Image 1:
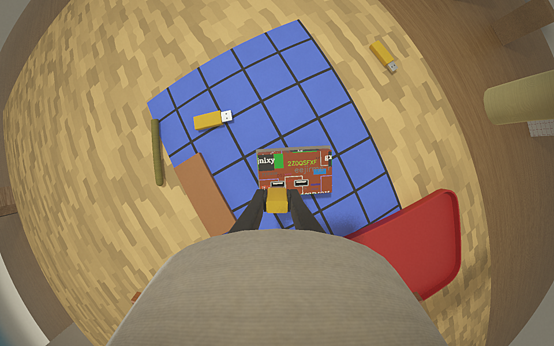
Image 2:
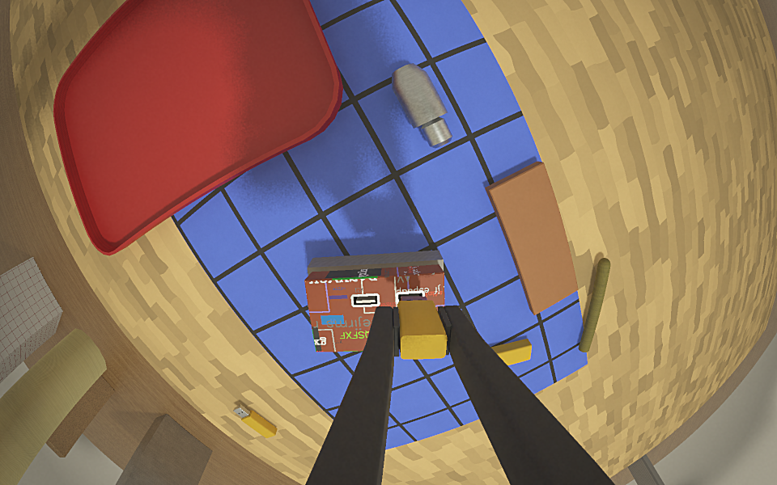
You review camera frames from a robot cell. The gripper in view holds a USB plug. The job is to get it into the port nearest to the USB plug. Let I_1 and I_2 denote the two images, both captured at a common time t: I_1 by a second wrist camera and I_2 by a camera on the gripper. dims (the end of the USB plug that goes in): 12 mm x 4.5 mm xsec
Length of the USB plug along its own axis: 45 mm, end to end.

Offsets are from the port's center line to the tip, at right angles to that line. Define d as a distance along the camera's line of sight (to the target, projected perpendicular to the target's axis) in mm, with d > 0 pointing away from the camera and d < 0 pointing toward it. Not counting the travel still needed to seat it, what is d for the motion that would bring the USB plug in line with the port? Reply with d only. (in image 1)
-2
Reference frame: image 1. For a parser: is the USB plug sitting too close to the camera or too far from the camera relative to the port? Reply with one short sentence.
It is too far from the camera.
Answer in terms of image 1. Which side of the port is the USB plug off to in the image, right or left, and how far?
Left, 1 mm
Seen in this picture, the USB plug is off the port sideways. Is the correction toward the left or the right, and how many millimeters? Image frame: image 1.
Toward the right, 1 mm
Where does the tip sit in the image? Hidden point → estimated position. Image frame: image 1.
[277, 188]
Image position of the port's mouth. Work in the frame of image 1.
[277, 184]
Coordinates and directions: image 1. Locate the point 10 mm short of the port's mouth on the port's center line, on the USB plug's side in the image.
[277, 187]
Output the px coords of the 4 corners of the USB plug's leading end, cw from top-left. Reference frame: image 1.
[270, 186], [283, 186], [283, 191], [270, 191]
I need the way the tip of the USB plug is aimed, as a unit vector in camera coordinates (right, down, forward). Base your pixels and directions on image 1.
[0.00, -0.22, 0.97]
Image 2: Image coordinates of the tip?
[413, 300]
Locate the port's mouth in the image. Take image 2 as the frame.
[410, 297]
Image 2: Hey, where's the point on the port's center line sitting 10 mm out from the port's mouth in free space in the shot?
[411, 305]
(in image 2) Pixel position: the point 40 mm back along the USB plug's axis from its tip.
[422, 340]
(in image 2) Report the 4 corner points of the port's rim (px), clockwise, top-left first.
[398, 294], [422, 292], [422, 301], [398, 302]
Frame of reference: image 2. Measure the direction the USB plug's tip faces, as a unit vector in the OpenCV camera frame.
[0.00, -0.17, 0.98]
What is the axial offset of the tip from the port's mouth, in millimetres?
8 mm
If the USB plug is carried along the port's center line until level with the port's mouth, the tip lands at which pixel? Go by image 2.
[412, 294]
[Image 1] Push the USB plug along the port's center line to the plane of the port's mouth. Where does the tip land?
[277, 186]
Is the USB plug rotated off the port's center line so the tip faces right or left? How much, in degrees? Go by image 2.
0.0°
